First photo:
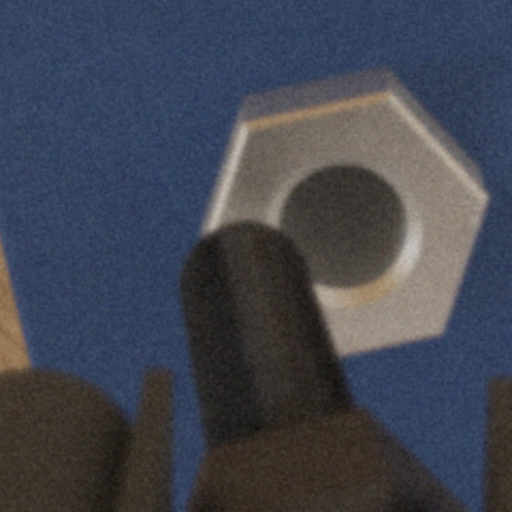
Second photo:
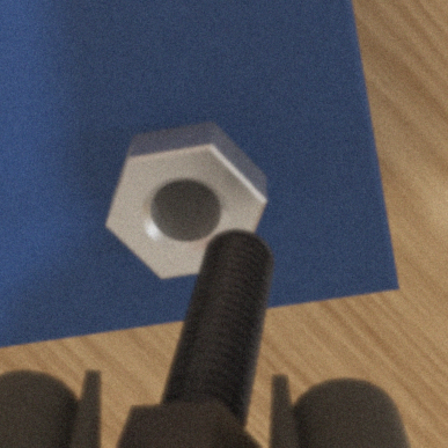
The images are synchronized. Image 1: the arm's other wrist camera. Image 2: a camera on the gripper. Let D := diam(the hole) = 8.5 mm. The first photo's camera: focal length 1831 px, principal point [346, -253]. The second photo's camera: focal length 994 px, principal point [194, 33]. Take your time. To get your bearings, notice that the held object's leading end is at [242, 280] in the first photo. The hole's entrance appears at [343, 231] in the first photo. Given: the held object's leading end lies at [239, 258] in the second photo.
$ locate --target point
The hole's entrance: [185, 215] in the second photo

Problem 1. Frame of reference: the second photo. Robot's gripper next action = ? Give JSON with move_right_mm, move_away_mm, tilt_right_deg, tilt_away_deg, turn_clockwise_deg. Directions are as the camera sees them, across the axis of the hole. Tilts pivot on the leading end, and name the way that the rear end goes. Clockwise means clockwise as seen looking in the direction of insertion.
{"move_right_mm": -6.4, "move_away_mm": 0.1, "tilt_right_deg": 7, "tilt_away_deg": 1, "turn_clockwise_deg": 0}
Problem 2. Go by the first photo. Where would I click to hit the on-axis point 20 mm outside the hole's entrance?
[356, 367]
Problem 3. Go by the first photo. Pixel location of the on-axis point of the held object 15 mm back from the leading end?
[272, 395]
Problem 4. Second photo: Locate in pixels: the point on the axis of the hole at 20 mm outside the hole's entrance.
[174, 324]
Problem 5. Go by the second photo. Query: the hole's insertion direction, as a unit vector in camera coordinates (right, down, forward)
[0.05, -0.36, 0.93]
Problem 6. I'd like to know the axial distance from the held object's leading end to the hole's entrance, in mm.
8.2
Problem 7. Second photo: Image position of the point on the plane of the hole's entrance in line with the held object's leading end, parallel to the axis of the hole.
[239, 217]
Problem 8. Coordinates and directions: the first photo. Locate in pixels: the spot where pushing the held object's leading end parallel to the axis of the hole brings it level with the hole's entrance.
[245, 230]
